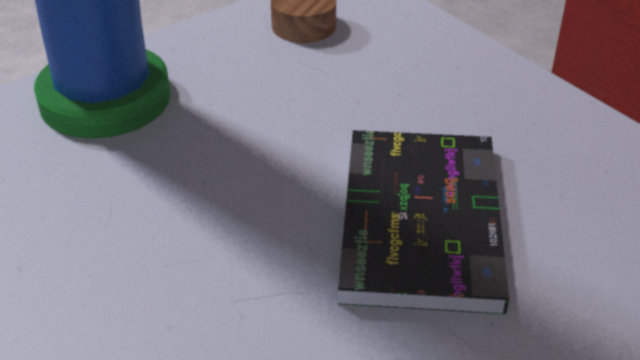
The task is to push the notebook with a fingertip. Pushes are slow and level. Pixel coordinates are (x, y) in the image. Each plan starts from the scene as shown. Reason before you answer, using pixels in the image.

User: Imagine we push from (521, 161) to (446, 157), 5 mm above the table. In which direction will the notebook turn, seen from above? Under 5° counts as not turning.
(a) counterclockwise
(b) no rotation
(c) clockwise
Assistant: Center of mass: (421, 212)
Looking along the push, its line passes 53 mm right of the center of mass.
Pushing on the right turns it counterclockwise.
Answer: a

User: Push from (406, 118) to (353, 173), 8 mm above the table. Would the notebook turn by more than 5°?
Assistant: Center of mass: (421, 212)
Looking along the push, its line passes 51 mm right of the center of mass.
Pushing on the right turns it counterclockwise.
Answer: Yes.

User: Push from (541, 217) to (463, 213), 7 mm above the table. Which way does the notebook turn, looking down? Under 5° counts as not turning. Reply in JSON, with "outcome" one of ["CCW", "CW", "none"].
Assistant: Center of mass: (421, 212)
The line of the push goes through the center of mass.
That leaves almost no lever to turn it.
Answer: {"outcome": "none"}
